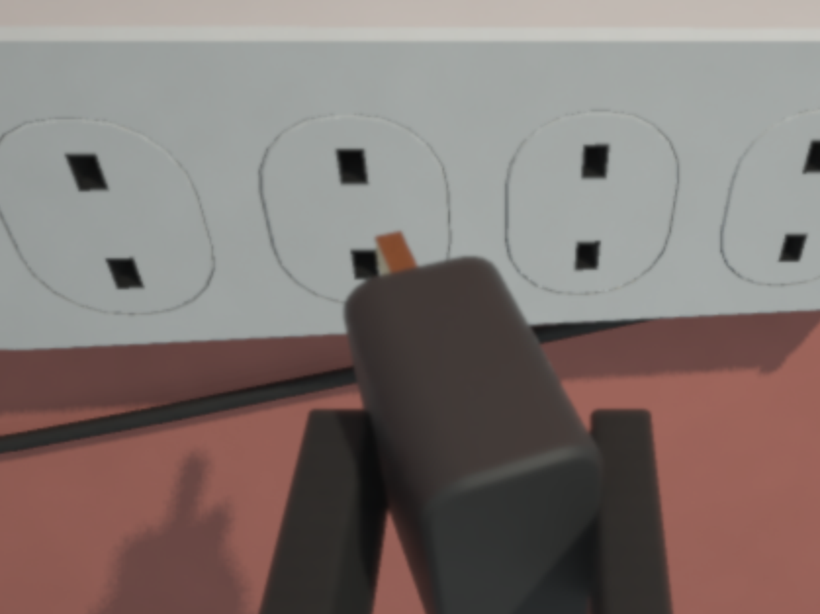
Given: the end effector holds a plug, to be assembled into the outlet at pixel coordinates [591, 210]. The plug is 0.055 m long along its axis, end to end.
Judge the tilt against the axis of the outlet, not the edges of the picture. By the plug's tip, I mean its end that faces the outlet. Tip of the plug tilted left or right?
Left
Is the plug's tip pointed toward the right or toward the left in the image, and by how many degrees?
Toward the left, 14°
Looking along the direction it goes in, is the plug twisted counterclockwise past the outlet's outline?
Yes.
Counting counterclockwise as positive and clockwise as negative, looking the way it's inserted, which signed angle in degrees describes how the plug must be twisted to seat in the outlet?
-2°
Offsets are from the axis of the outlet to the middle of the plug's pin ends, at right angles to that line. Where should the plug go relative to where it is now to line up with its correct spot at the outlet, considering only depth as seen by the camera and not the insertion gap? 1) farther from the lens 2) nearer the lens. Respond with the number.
1
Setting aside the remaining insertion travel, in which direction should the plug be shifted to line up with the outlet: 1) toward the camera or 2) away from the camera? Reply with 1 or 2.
2
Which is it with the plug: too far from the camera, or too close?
Too close to the camera, 14.4 mm.
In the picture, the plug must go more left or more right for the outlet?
More right
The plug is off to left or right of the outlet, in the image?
Left
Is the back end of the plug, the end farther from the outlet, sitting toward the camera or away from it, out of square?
Away from it
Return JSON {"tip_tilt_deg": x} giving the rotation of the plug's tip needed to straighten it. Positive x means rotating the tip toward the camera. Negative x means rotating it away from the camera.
{"tip_tilt_deg": -4}
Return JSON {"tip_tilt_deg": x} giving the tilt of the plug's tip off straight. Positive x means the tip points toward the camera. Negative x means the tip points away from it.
{"tip_tilt_deg": 4}
